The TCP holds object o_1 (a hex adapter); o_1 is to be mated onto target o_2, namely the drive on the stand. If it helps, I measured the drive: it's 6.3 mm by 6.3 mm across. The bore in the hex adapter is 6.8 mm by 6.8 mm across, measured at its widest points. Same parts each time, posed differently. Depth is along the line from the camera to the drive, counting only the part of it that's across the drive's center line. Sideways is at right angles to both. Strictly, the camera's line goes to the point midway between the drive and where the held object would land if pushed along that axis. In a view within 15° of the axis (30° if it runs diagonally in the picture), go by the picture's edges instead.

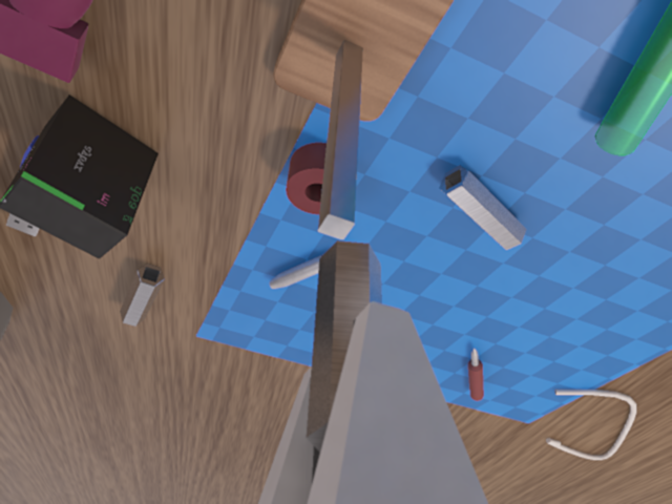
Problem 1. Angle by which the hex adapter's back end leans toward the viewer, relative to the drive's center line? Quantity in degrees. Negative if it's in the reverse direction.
+7

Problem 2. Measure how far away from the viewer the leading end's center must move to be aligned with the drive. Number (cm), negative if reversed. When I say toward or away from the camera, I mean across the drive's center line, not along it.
0.0

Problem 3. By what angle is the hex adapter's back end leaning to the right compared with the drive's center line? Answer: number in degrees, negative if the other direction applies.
+1

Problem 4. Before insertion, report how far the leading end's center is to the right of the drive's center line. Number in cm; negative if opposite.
+0.3
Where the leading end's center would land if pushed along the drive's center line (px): (351, 228)

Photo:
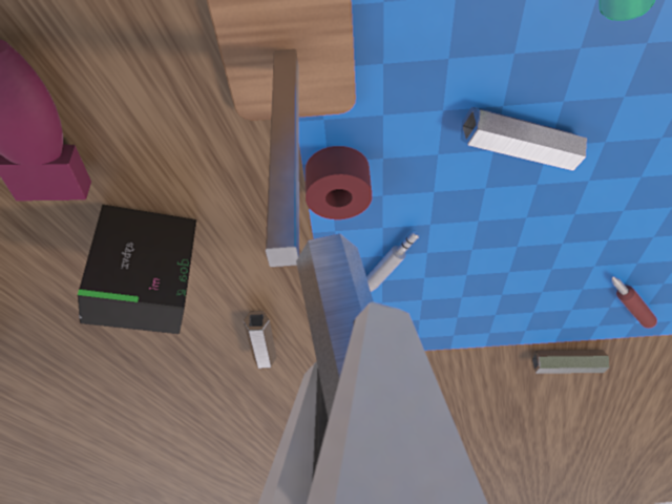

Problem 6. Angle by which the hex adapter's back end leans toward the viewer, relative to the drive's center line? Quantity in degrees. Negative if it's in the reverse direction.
+2

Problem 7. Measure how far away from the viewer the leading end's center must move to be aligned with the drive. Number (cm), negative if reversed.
+0.3

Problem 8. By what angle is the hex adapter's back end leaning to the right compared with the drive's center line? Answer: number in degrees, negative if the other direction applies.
+9

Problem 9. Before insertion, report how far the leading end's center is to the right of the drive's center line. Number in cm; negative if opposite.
+0.9
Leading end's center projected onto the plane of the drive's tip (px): (326, 248)

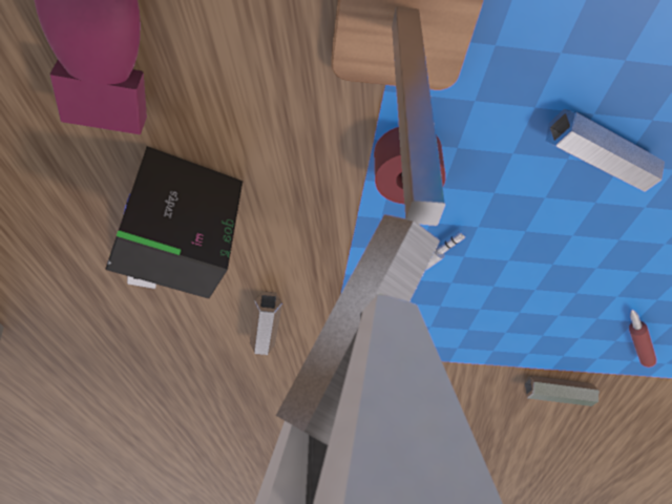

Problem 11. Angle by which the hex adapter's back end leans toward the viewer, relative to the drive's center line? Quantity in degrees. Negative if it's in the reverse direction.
-15

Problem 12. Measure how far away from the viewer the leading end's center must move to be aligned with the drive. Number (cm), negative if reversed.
-0.1

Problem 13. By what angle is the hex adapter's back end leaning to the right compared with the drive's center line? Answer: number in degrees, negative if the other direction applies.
-30

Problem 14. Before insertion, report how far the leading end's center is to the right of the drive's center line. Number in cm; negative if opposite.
-0.3
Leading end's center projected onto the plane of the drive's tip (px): (409, 217)

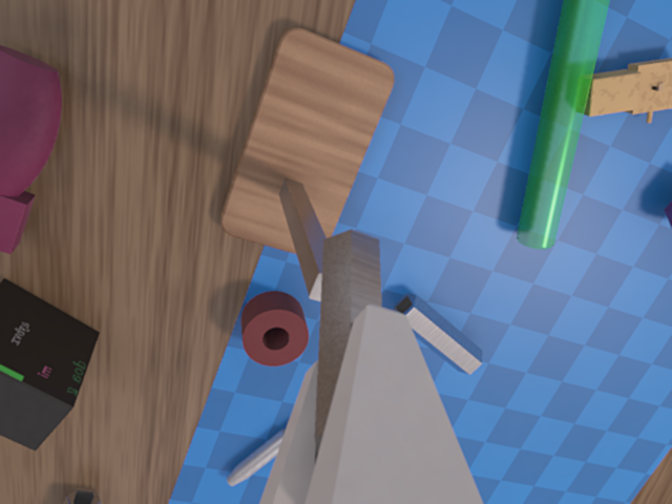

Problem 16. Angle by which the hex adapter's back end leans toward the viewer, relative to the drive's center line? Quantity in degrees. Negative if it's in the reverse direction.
-23

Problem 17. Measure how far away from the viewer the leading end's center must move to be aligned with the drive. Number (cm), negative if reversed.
+0.8

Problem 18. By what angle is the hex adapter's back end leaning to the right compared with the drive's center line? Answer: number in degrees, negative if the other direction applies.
-20

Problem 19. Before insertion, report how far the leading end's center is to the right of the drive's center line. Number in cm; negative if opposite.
+0.8
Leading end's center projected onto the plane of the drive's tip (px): (348, 242)

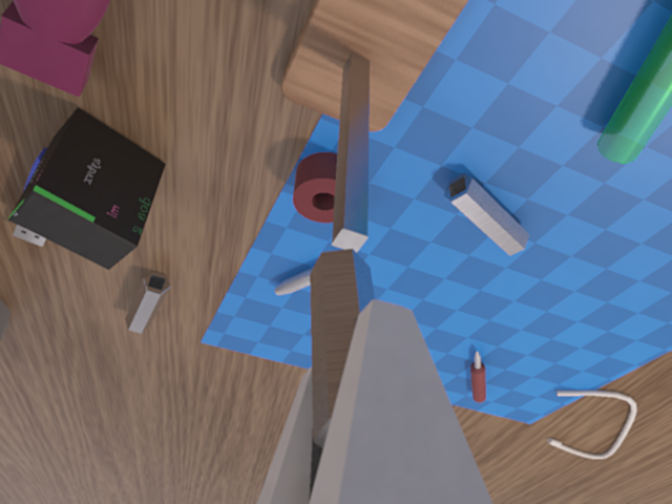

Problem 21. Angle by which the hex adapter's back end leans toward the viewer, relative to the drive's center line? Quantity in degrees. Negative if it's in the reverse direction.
+12

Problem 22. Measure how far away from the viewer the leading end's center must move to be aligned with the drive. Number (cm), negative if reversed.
+0.1

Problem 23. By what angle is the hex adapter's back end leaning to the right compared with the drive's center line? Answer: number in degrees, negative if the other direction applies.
+5

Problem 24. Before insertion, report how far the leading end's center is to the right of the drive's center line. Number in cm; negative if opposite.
-0.2
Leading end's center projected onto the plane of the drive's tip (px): (341, 238)

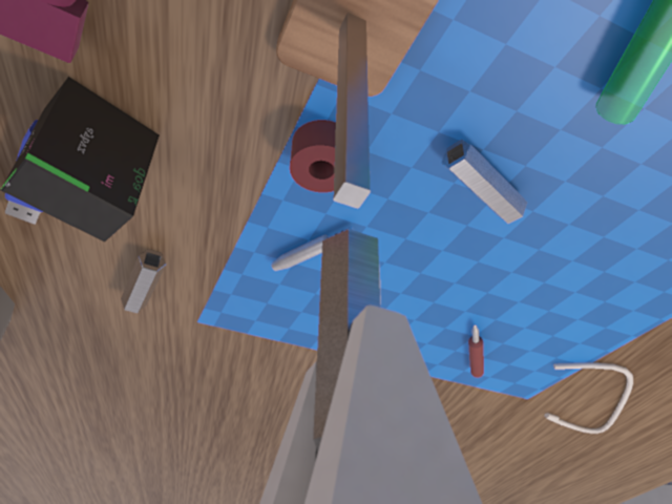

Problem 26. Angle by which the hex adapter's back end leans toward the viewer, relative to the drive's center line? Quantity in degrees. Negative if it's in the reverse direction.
0

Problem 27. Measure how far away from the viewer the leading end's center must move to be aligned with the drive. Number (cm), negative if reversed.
0.0

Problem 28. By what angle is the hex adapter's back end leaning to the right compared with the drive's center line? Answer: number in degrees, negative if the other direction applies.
0

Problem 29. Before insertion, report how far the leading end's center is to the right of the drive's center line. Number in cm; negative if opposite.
0.0
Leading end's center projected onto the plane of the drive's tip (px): (351, 195)

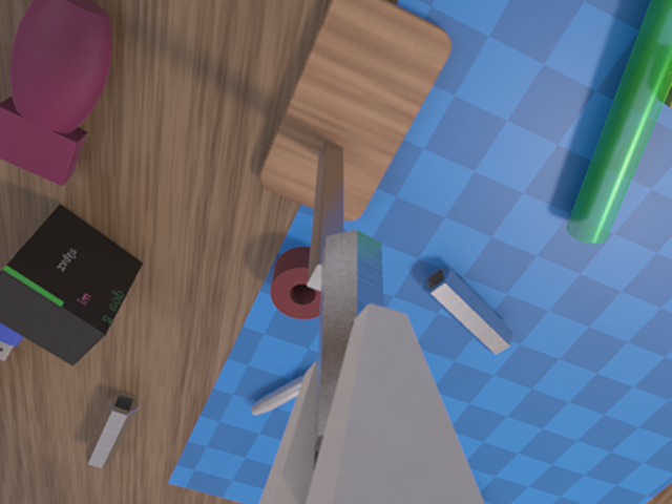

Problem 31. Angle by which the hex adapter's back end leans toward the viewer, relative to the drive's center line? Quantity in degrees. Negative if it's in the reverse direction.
-19

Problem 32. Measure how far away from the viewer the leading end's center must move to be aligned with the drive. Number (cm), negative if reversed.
+1.0

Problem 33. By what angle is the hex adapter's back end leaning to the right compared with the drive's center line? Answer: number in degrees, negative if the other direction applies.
-1

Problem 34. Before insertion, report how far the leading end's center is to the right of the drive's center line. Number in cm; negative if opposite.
+0.5
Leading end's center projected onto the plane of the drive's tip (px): (351, 242)

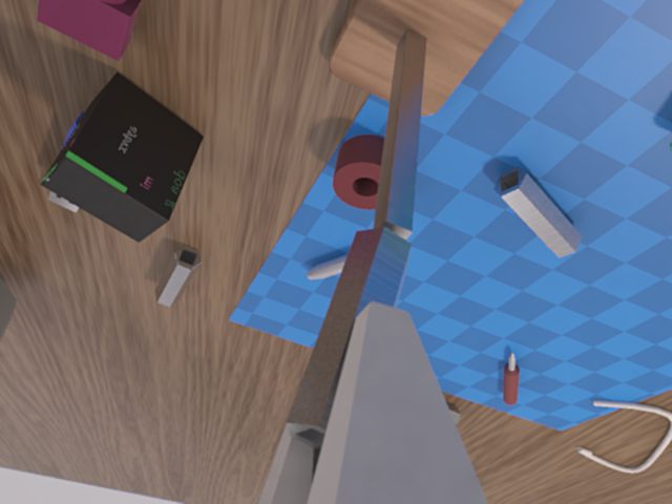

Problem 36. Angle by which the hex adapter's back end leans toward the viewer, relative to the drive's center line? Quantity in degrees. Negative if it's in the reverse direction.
-1

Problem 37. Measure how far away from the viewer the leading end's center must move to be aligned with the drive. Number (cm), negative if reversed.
+0.1

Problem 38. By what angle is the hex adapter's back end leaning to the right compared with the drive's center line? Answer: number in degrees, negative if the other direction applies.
-9

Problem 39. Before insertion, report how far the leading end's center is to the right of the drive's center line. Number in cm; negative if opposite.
-0.1
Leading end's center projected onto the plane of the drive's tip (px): (384, 232)
